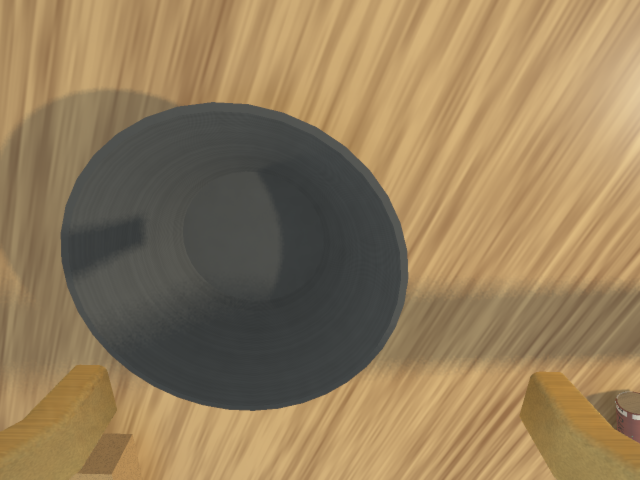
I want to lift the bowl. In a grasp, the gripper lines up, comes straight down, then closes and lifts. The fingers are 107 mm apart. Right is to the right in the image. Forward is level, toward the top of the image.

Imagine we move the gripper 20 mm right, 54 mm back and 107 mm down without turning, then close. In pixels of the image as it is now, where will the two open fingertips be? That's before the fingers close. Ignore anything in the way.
(260, 321) and (452, 324)

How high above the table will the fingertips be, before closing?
37 mm

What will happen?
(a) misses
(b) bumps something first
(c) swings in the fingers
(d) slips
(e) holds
c
